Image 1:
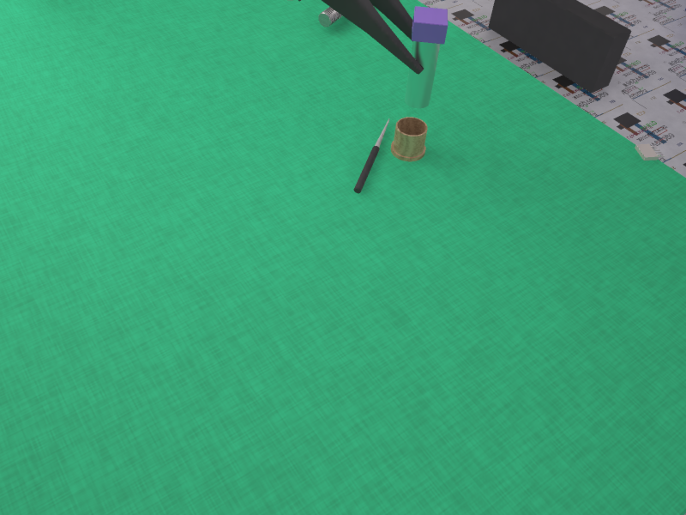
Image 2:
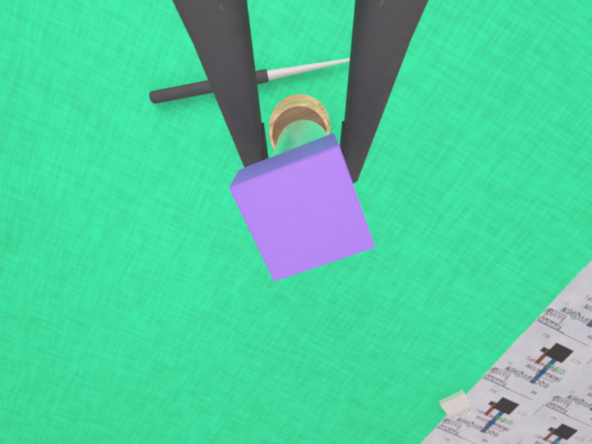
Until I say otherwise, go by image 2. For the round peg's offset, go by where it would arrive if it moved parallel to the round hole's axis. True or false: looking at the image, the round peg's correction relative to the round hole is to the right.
False

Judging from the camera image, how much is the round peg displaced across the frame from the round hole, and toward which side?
2 mm toward the right
